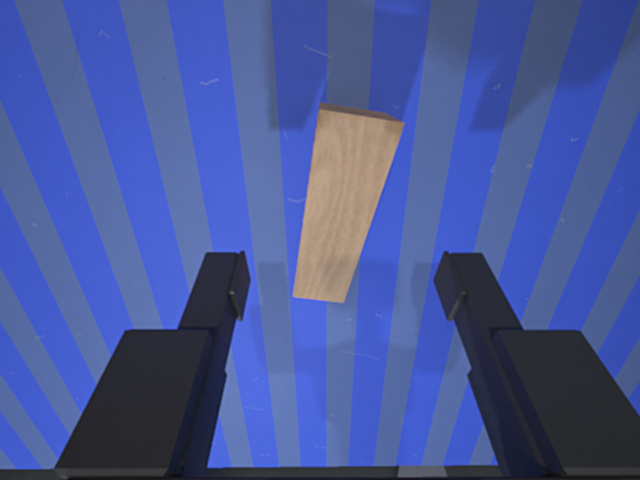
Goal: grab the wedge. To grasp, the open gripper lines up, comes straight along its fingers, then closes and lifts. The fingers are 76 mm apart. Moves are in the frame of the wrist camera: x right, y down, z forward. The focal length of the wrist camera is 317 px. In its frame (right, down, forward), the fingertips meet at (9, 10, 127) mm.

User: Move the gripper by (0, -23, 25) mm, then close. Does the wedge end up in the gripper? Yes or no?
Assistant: No
